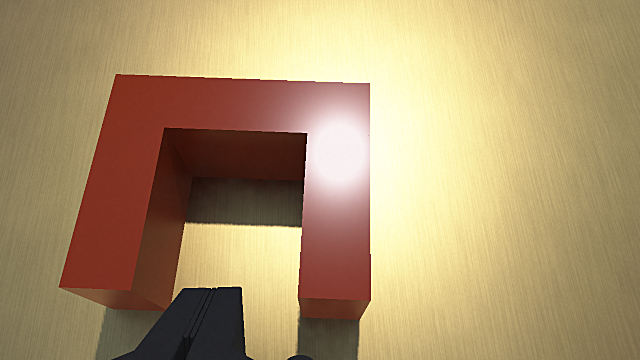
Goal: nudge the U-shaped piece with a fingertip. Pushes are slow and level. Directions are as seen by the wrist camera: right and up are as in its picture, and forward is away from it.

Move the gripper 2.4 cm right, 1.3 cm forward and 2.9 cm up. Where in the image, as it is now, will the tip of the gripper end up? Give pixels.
(318, 205)

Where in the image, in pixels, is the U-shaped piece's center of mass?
(241, 181)

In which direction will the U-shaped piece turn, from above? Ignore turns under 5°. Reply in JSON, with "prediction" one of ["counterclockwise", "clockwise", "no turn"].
{"prediction": "counterclockwise"}

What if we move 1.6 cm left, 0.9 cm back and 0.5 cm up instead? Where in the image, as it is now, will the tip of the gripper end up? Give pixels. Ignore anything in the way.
(134, 322)
